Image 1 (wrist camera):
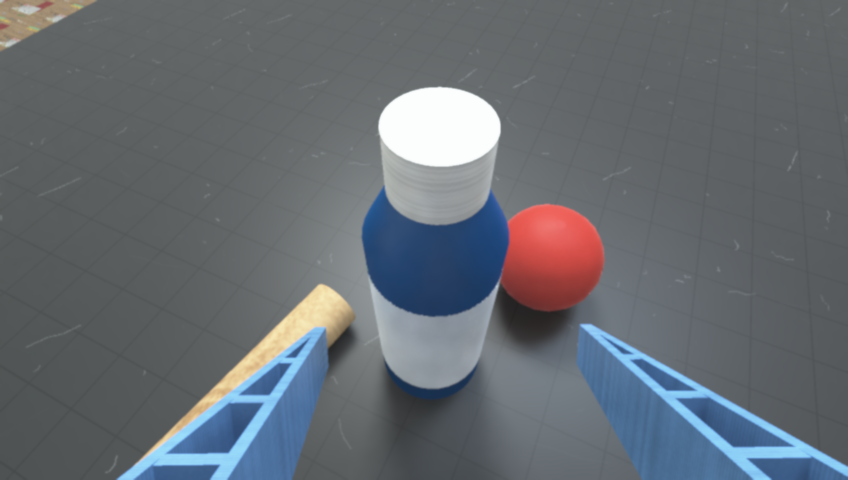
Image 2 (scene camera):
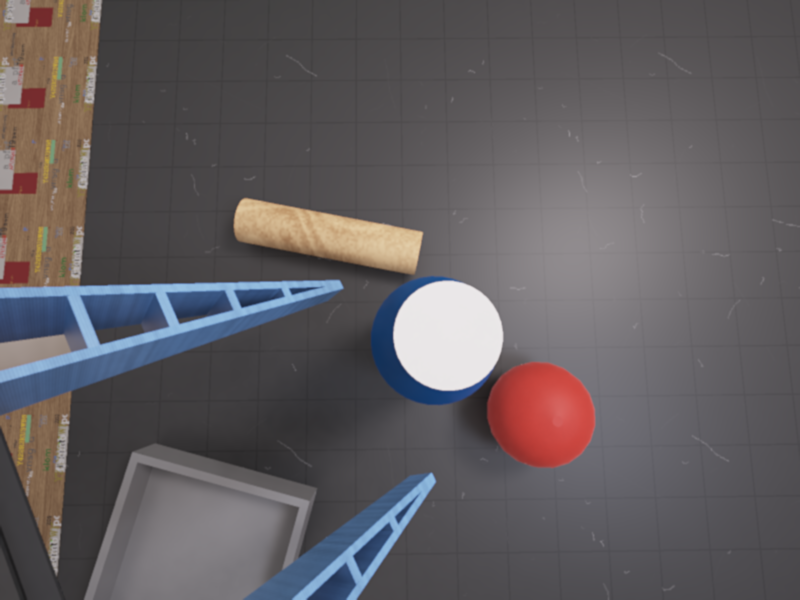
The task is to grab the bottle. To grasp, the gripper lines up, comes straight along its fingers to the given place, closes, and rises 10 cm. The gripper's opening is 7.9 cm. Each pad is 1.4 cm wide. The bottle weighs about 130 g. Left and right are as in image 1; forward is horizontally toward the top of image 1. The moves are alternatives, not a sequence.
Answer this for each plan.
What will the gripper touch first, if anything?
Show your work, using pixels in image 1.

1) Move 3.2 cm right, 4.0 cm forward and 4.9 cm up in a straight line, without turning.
Path of the gripper's tip: (452, 345) to (570, 140)
Height above the table: 6.8 cm to 11.7 cm
After 2.8 cm, a finger hits the bottle at (363, 249).
Answer: The bottle

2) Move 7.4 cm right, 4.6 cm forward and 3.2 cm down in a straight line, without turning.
Path of the gripper's tip: (452, 345) to (614, 276)
Height above the table: 6.8 cm to 3.6 cm
After 2.1 cm, a finger hits the bottle at (381, 309).
Answer: The bottle

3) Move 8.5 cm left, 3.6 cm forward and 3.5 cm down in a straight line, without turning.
Path of the gripper's tip: (452, 345) to (245, 298)
Height above the table: 6.8 cm to 3.3 cm
After 3.0 cm, a finger hits the bottle at (490, 309).
Answer: The bottle
